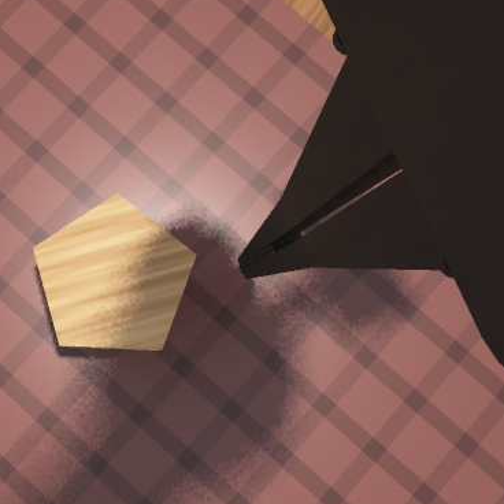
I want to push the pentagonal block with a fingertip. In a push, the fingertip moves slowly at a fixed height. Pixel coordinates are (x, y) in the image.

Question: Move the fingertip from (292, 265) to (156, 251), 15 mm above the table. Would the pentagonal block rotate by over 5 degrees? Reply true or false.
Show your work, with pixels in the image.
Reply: In the image, it goes mostly left.
The center of mass is at (113, 282).
The push's line passes above the center of mass.
Pushing left, above the center of mass, turns it counterclockwise.
Answer: true
